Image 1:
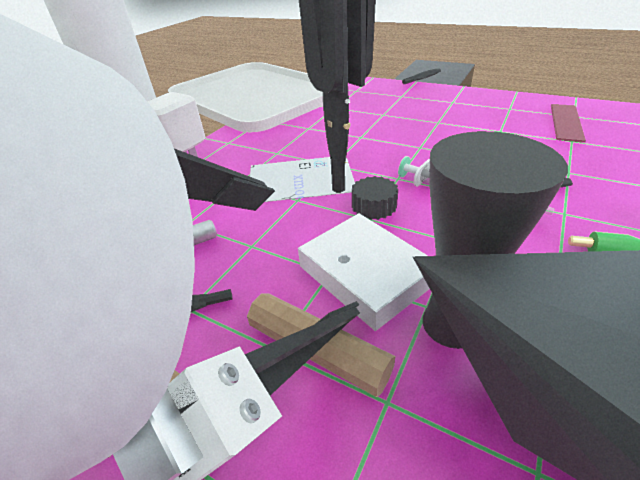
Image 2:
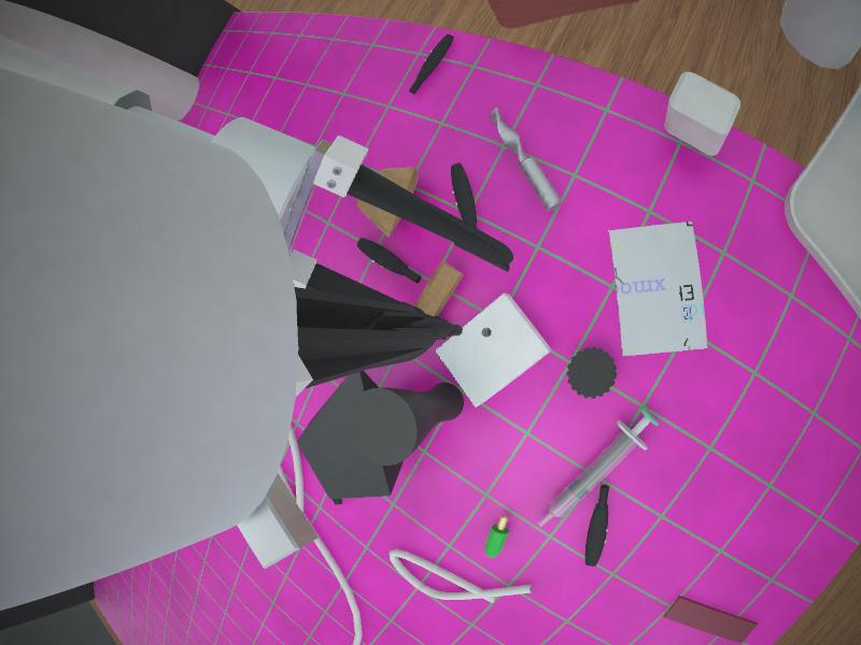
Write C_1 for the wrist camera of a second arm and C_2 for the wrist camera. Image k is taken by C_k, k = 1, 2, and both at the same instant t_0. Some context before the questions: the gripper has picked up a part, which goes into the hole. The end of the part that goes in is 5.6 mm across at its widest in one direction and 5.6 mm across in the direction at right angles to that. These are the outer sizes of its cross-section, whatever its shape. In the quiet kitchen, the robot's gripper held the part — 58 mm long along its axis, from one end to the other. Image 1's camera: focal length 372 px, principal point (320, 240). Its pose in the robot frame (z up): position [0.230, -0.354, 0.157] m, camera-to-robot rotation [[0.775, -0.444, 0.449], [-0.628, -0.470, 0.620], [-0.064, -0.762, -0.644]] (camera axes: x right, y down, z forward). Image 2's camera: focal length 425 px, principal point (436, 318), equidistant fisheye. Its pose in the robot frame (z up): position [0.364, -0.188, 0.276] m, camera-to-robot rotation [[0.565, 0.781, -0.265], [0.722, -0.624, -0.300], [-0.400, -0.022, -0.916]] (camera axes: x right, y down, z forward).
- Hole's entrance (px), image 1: (343, 258)
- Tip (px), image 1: (338, 189)
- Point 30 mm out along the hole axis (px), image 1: (342, 210)
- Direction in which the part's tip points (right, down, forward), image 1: [0.06, 0.76, 0.64]
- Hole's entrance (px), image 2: (486, 332)
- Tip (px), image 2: (457, 330)
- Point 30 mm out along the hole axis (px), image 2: (470, 332)
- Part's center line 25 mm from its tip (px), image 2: (438, 330)
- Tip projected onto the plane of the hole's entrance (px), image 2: (482, 329)
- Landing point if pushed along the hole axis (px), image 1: (341, 262)
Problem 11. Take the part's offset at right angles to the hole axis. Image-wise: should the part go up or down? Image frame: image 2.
Down
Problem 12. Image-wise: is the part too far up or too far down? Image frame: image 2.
Too far up
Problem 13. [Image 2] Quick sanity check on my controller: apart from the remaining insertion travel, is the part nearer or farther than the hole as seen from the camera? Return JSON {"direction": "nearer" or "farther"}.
{"direction": "farther"}
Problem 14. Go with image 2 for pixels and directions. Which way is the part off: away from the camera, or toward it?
away
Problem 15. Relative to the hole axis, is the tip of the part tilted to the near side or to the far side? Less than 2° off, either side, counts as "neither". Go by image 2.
neither
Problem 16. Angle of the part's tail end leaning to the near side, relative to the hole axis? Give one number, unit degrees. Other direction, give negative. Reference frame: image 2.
0
